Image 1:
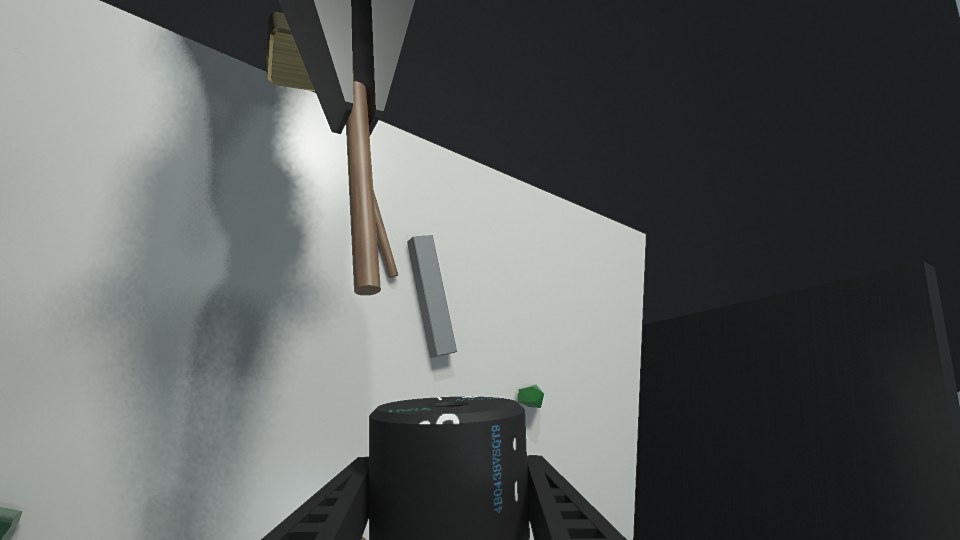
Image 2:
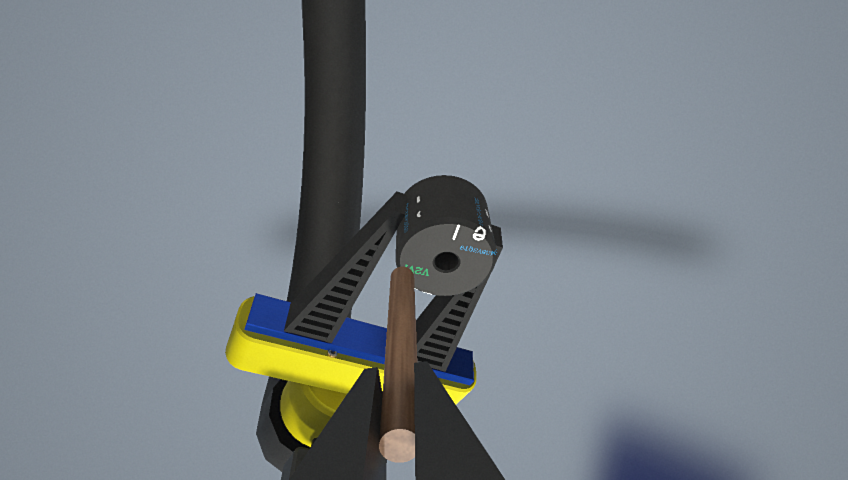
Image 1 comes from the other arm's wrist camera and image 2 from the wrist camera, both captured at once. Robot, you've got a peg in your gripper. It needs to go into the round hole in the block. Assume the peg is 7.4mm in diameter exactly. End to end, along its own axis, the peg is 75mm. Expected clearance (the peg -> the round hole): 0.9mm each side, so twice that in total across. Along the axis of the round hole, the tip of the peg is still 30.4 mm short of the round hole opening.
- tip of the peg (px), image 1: x=367, y=290
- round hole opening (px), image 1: x=448, y=404
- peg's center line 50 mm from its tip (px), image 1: x=358, y=147
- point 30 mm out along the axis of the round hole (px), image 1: x=446, y=285
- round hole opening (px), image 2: x=446, y=262
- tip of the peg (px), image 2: x=402, y=277
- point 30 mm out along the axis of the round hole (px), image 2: x=451, y=319
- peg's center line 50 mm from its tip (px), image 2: x=401, y=368
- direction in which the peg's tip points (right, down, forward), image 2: [-0.04, -0.33, 0.94]
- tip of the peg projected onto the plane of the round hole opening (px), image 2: x=403, y=220
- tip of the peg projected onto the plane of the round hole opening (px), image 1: x=367, y=401
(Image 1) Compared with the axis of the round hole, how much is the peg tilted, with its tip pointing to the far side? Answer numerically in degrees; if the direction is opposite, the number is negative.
-17
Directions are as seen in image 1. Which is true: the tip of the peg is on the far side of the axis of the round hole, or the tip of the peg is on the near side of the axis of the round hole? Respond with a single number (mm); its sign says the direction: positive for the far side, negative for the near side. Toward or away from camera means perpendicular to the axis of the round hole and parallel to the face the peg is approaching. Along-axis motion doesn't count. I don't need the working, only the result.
14
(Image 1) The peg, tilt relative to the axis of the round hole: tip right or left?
right
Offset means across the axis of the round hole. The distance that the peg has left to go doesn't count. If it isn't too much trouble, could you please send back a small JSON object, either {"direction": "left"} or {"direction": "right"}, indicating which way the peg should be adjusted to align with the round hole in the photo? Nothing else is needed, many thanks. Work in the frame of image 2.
{"direction": "right"}
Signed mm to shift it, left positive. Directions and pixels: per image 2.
-15 mm
